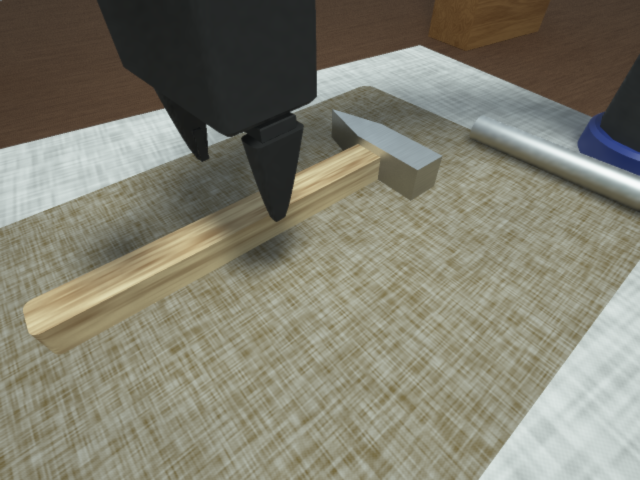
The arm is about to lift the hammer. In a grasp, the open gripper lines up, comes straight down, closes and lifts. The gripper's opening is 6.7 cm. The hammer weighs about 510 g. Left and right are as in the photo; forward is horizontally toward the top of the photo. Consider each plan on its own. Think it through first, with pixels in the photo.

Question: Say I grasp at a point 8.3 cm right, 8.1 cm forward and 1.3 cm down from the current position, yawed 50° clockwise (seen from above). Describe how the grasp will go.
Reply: Open fingertips: [368, 157] and [369, 111]
Their height above the table: 3.0 cm
Way in: clear.
Between the pads: nothing. They close 0.3 cm short of it.
Answer: The fingers miss it, and close on air.

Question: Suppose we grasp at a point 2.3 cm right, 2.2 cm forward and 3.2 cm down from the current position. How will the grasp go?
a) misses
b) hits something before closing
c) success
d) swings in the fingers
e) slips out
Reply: Open fingertips: [255, 181] and [318, 228]
Their height above the table: 1.1 cm
Way in: clear.
The fingers overlap it by 0.9 cm from their tips.
Width at the pads: 2.3 cm
Once gripped, the pads press on it head-on.
Weight: about 510 g
Center of mass: [368, 161], 7.6 cm horizontally from the middle of where it's gripped
That's more twist than the pads can resist.
Answer: d
